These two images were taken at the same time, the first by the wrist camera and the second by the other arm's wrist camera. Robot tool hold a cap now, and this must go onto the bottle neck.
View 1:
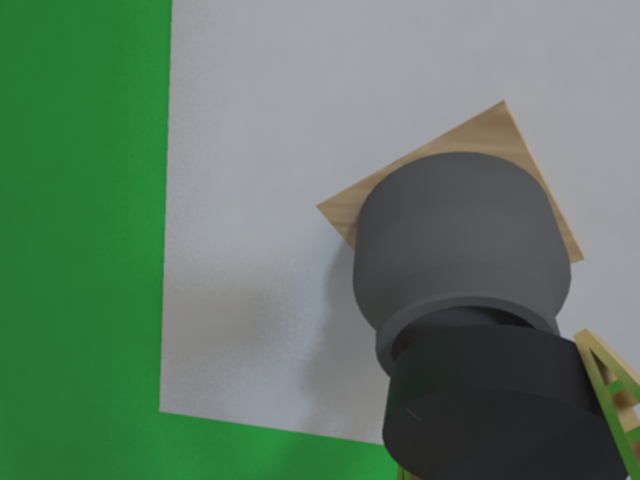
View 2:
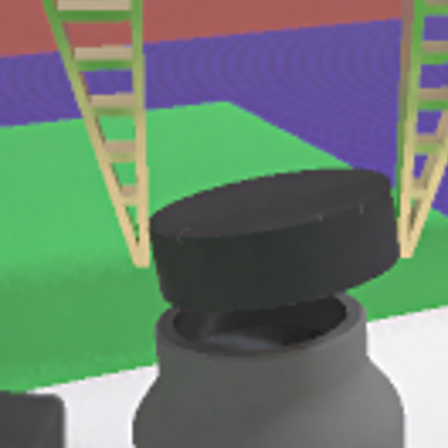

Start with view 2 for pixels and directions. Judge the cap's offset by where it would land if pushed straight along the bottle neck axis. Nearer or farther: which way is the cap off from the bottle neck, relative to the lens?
Nearer
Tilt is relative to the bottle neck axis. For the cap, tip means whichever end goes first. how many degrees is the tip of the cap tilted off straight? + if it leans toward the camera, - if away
+4°
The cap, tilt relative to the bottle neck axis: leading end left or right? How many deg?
Right, 6°
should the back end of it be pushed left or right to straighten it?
right
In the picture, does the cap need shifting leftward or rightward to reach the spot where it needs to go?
It needs shifting leftward.
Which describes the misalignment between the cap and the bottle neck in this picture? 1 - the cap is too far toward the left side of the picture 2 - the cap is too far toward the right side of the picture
2
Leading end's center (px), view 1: (498, 392)
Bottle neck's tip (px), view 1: (465, 355)
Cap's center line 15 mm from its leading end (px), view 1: (499, 452)
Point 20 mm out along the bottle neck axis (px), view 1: (474, 426)
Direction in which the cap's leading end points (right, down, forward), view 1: [0.22, -0.68, 0.70]
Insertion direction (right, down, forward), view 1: [0.10, -0.67, 0.74]
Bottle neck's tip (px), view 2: (259, 316)
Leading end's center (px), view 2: (280, 272)
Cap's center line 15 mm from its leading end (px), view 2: (268, 203)
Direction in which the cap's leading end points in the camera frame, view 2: [0.18, 0.92, 0.36]
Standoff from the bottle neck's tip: 11.2 mm
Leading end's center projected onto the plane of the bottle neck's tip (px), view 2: (283, 321)
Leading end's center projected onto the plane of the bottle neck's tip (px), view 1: (492, 353)
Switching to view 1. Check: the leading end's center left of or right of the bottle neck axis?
Right
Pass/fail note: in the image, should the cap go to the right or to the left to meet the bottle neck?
To the left
